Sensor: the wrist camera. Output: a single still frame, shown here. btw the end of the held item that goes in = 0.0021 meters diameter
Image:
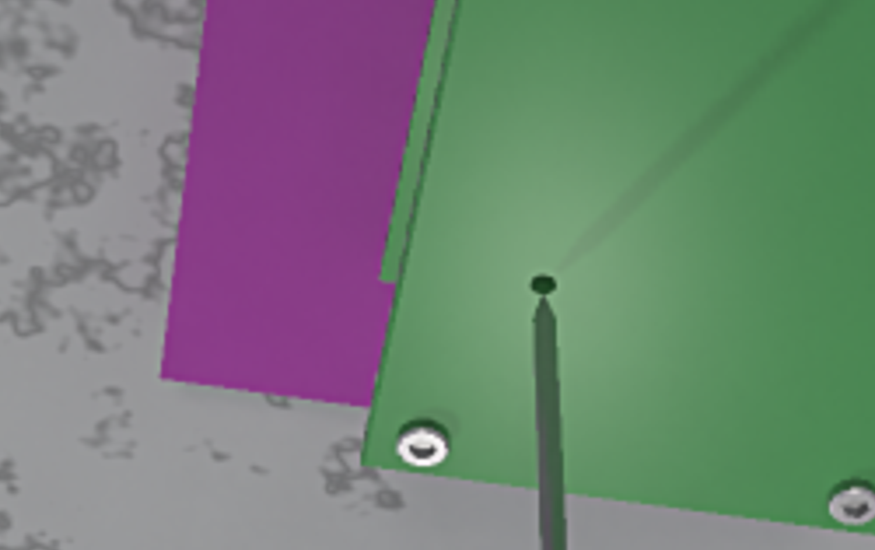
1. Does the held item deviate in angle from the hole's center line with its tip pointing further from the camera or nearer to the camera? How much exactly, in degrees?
further, 2.9 degrees
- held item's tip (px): (543, 295)
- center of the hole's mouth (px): (543, 284)
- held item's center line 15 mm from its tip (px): (548, 416)
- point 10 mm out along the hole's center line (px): (544, 366)
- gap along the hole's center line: 1.3 mm
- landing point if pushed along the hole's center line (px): (543, 285)
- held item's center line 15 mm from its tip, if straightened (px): (545, 422)
